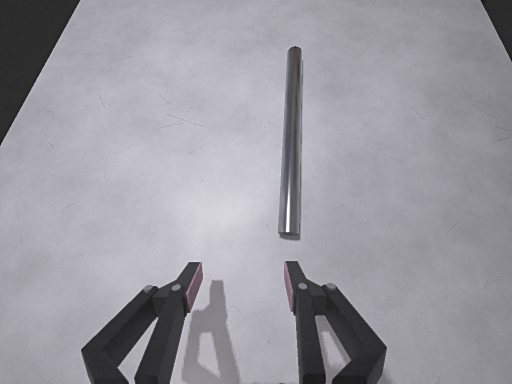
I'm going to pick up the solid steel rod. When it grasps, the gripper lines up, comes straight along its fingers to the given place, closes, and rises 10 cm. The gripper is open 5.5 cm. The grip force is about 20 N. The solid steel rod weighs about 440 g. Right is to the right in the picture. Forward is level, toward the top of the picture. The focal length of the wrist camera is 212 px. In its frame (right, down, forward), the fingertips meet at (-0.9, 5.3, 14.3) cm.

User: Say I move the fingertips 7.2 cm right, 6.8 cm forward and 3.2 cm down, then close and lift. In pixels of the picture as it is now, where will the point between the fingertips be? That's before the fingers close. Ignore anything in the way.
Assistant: (324, 191)

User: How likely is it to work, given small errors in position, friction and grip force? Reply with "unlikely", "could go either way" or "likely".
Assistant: unlikely

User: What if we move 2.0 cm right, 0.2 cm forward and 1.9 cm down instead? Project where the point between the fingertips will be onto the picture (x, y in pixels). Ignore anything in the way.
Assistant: (271, 267)
